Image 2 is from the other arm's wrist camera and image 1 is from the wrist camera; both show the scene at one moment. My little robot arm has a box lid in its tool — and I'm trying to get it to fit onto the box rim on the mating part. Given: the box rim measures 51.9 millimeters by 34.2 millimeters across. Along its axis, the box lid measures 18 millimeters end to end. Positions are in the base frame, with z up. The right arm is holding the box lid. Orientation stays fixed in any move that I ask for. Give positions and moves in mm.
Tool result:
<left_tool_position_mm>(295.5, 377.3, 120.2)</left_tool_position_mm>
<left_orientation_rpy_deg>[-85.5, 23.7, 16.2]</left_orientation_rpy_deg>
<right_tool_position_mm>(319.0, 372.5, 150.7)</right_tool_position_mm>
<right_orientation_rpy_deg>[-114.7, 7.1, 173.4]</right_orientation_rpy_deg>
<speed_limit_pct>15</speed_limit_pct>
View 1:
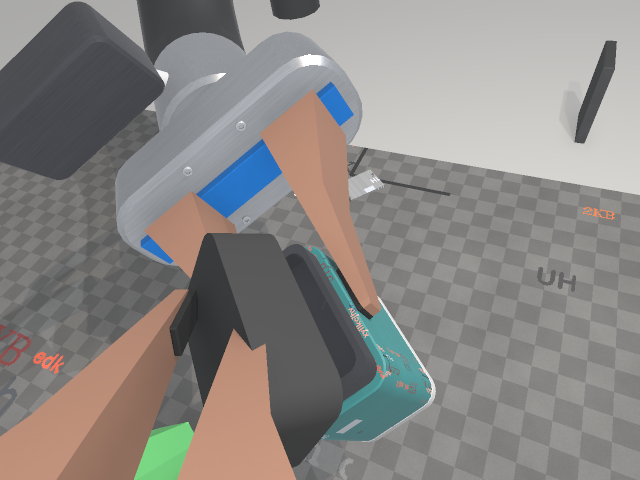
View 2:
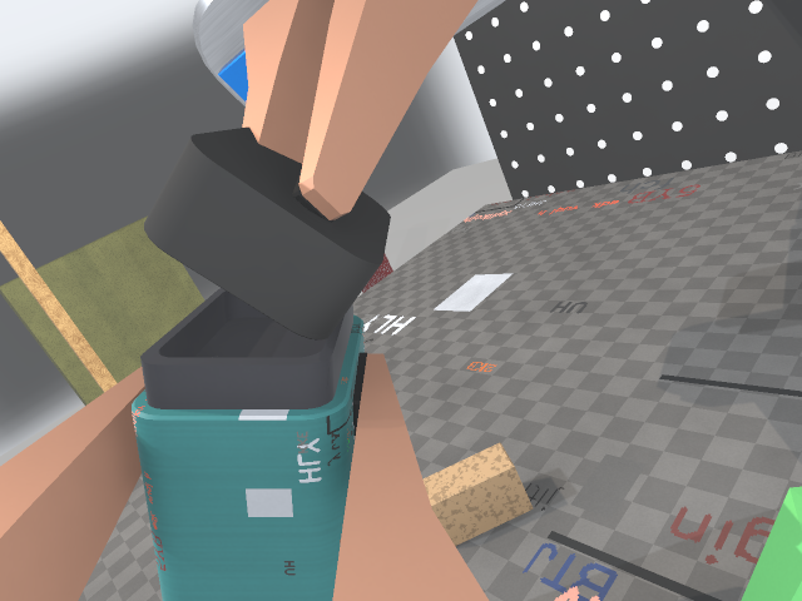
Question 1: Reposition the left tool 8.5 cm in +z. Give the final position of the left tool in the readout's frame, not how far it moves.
(295.5, 377.3, 205.2)
